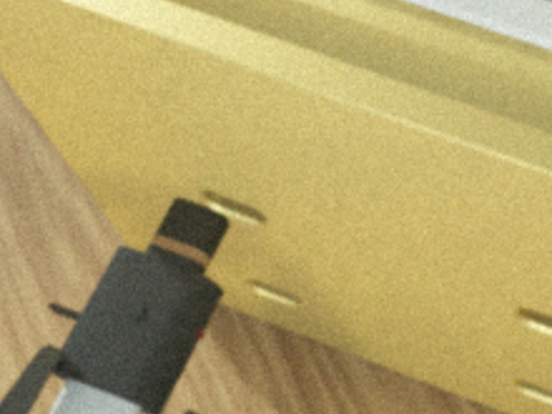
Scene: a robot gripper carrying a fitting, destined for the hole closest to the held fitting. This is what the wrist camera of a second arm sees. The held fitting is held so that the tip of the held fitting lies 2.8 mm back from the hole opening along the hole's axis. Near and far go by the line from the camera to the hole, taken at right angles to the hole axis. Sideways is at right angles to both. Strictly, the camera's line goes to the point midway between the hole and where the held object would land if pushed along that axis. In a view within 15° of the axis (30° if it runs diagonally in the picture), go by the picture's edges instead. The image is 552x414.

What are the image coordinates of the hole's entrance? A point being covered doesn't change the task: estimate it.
(233, 208)
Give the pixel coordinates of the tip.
(203, 210)
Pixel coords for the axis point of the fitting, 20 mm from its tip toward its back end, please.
(156, 296)
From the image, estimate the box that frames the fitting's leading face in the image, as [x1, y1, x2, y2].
[176, 197, 229, 223]
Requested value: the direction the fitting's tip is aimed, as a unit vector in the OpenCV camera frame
[0.36, -0.85, 0.38]
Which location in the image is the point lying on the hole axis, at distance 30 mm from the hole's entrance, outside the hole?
(164, 338)
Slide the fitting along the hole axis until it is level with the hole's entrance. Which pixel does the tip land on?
(209, 199)
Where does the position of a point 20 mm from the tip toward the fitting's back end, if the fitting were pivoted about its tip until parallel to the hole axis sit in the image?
(156, 295)
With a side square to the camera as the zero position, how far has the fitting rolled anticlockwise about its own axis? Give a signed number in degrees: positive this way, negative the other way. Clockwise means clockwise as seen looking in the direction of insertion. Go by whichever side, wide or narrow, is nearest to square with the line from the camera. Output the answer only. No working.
26
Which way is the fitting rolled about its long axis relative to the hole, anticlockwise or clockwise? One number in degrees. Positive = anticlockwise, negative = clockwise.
3
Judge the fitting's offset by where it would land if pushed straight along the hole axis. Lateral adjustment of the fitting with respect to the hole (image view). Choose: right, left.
Right
